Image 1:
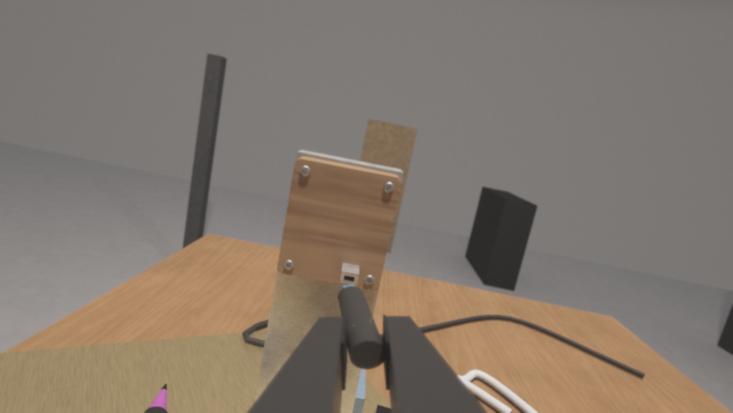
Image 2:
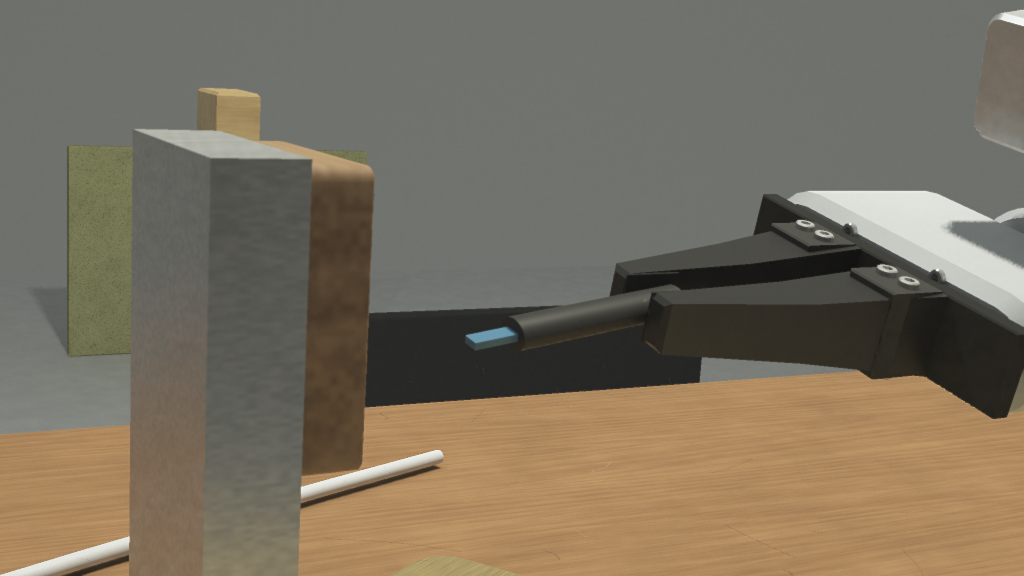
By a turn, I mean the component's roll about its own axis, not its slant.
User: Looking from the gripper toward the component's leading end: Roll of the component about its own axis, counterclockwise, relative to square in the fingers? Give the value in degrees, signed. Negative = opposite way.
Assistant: 0
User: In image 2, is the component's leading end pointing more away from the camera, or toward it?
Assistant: toward
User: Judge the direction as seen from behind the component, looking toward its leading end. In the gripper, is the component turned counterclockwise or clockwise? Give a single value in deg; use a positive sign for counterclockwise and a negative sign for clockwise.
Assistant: 0
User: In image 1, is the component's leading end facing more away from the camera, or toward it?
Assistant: away
